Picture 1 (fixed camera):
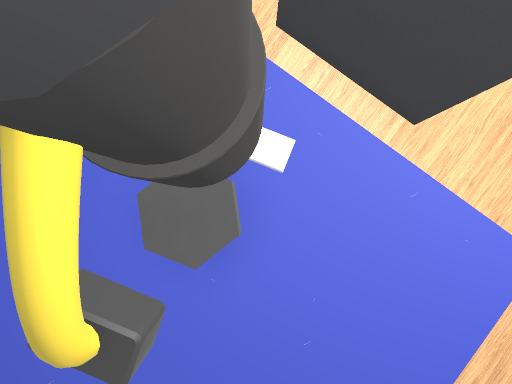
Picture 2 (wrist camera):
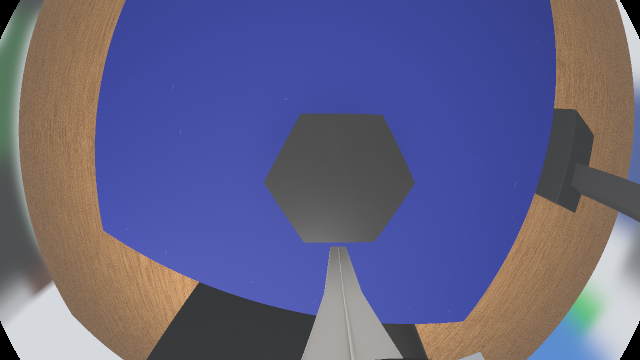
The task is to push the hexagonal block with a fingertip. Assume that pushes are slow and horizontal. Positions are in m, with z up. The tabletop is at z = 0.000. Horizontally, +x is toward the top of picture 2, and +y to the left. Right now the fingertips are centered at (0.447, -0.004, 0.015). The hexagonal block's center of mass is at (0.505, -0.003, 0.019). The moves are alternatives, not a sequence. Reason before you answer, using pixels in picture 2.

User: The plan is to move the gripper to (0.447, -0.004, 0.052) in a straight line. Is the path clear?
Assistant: Path of the gripper's tip: (337, 250) to (340, 283)
Height above the table: 0.015 m to 0.052 m
Nothing is in the way.
Answer: Yes

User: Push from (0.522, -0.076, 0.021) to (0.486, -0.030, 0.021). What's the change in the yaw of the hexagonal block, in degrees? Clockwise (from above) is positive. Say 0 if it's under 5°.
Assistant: Center of mass: (339, 175)
Path: (446, 152) to (380, 204)
Looking along the push, its line passes 0.032 m left of the center of mass.
Pushing on the left turns it clockwise.
Answer: 23

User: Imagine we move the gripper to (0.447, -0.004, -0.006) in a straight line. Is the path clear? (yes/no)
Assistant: Path of the gripper's tip: (337, 250) to (336, 237)
Height above the table: 0.015 m to -0.006 m
After 0.016 m, a finger hits the table at (337, 236).
Answer: no

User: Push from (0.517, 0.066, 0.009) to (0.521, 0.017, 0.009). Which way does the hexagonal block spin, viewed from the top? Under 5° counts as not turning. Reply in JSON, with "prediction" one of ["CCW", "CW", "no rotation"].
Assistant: Center of mass: (339, 175)
Path: (240, 155) to (308, 147)
Looking along the push, its line passes 0.018 m left of the center of mass.
Pushing on the left turns it clockwise.
Answer: {"prediction": "CW"}

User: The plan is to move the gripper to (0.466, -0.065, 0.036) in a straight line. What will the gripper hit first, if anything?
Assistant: Path of the gripper's tip: (337, 250) to (429, 239)
Height above the table: 0.015 m to 0.036 m
Nothing is in the way.
Answer: Nothing
